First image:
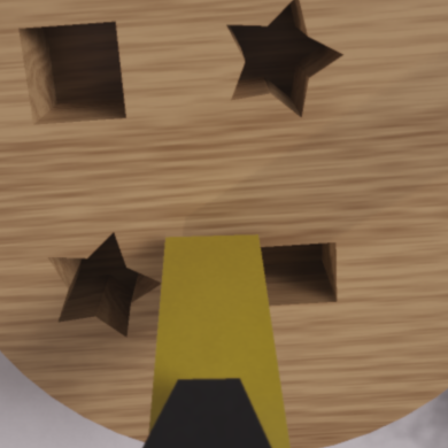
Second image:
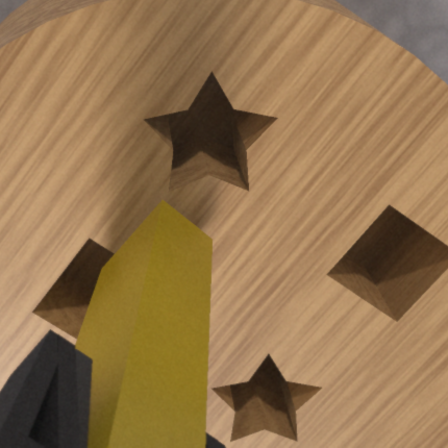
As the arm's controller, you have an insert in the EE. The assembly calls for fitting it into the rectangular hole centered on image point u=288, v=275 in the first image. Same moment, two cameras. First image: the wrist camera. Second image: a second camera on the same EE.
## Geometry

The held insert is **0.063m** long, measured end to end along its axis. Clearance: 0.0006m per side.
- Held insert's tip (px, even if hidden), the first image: x=212, y=258
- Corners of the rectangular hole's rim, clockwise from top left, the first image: x=238, y=248, x=336, y=242, x=337, y=301, x=242, y=307
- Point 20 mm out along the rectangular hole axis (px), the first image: x=301, y=329
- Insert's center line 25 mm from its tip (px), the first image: x=215, y=348
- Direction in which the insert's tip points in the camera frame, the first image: [-0.01, -0.46, 0.89]
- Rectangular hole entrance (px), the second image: x=88, y=293
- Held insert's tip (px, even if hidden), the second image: x=157, y=251
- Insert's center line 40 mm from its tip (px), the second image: x=128, y=391
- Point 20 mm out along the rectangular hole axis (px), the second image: x=82, y=366
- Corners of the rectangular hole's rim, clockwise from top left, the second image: x=89, y=237, x=146, y=274, x=88, y=346, x=31, y=312
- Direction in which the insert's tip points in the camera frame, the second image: [0.12, -0.26, 0.96]
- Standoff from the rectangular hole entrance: 0.8 mm
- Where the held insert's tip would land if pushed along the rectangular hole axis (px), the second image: x=156, y=249
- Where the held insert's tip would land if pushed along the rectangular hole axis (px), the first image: x=212, y=256
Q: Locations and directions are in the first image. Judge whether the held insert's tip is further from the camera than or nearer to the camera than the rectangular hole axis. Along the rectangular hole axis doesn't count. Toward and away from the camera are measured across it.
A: Nearer
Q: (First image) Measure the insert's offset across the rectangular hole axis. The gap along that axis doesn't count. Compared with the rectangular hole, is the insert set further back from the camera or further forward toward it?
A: Further forward
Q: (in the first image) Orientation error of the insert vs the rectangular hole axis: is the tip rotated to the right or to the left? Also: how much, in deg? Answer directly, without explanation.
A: 0 deg
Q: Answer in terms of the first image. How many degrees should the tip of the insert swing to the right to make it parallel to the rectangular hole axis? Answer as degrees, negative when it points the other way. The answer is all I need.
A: 0
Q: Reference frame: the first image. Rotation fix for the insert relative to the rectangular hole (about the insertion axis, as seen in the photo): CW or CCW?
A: CCW
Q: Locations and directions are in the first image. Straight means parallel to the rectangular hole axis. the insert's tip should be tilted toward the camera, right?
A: no
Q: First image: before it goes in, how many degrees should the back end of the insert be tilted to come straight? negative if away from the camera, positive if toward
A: +8°
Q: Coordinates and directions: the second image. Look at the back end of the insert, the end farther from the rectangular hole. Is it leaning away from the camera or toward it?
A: Toward it
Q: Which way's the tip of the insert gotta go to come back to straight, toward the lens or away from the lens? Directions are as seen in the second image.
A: Toward
